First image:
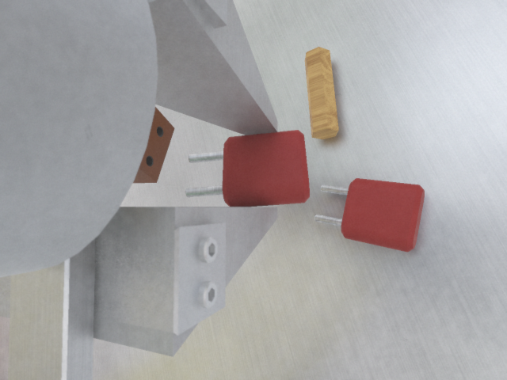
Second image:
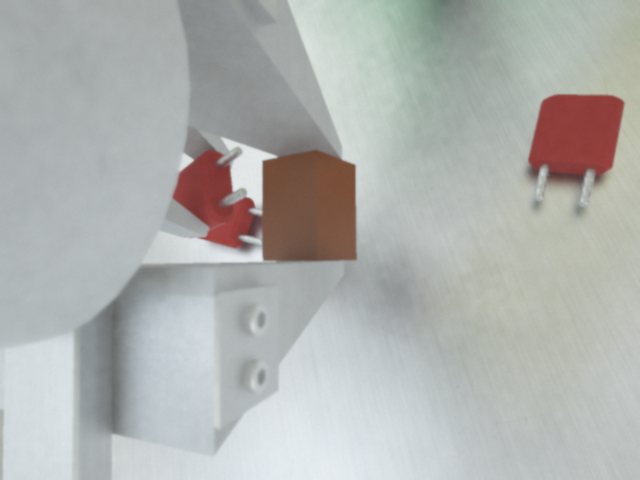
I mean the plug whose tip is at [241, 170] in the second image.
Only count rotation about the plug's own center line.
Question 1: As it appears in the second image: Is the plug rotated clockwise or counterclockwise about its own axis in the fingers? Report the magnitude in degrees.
counterclockwise, 25°

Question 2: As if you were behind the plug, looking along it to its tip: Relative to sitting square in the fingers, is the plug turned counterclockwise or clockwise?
clockwise
